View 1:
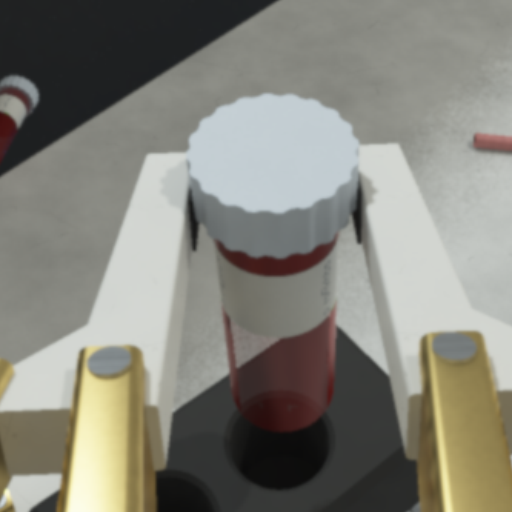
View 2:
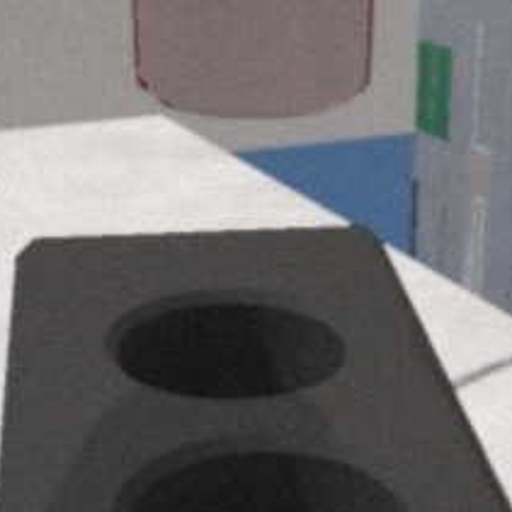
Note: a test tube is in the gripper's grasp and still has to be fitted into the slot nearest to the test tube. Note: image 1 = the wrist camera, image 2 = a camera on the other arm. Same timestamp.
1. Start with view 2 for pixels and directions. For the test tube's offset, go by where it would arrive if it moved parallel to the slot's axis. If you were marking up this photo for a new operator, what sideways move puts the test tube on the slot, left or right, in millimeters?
Left, 2.1 mm
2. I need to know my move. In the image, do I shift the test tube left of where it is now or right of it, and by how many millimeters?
Left of it, 2.1 mm
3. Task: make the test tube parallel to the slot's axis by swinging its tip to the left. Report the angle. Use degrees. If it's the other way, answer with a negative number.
-0.2
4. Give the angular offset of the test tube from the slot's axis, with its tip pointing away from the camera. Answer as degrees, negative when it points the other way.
0.1
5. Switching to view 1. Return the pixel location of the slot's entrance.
[279, 439]
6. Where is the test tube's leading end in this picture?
[282, 387]
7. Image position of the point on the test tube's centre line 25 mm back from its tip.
[279, 311]
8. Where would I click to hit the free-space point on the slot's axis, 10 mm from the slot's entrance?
[278, 415]
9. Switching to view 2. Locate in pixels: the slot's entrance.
[231, 339]
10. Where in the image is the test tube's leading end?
[252, 87]
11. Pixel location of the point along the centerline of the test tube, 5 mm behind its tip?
[252, 26]
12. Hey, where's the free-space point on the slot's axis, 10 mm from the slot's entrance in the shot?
[230, 239]
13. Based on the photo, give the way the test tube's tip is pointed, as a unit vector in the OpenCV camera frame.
[-0.01, 0.81, 0.58]
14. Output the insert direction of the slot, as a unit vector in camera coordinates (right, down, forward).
[0.00, 0.81, 0.58]
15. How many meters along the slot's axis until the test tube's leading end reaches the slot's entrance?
0.0235 m
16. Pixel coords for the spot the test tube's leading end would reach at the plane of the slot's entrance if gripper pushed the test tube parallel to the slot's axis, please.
[252, 339]
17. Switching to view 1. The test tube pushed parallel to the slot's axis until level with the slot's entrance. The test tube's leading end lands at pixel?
[285, 446]
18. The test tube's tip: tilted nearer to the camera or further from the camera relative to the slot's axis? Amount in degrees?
0.2° further
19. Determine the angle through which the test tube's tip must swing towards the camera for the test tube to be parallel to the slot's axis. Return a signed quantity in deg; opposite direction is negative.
0.2
